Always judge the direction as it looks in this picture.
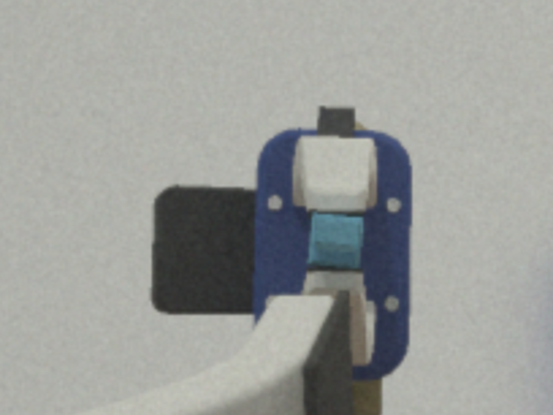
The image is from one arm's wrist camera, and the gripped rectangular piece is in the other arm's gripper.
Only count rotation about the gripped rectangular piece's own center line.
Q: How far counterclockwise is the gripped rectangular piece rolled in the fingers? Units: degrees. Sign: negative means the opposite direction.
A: -4
